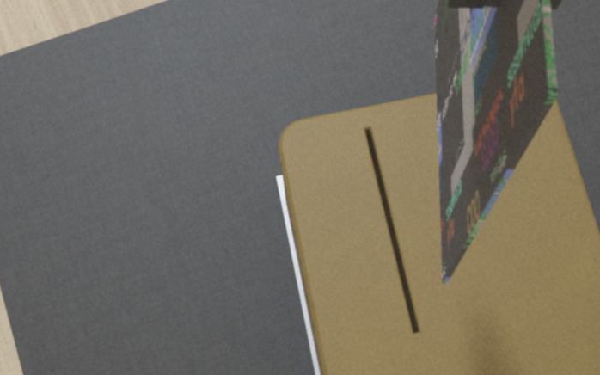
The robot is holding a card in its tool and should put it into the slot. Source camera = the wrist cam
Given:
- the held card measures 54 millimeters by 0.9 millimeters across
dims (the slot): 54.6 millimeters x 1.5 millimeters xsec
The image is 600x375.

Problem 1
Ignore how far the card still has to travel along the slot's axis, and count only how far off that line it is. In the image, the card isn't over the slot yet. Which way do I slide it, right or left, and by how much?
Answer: Left, 6 mm
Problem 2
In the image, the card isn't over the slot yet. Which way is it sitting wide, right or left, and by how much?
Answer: Right, 6 mm
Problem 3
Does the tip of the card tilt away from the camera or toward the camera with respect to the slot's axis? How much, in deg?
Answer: 0 degrees
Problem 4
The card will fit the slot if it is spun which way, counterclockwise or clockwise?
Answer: counterclockwise
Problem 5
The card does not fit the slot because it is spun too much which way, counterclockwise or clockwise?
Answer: clockwise
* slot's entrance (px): [391, 226]
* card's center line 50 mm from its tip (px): [482, 23]
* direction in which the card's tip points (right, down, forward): [-0.01, 0.37, 0.93]
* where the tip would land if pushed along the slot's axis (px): [412, 231]
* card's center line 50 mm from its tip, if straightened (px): [478, 23]
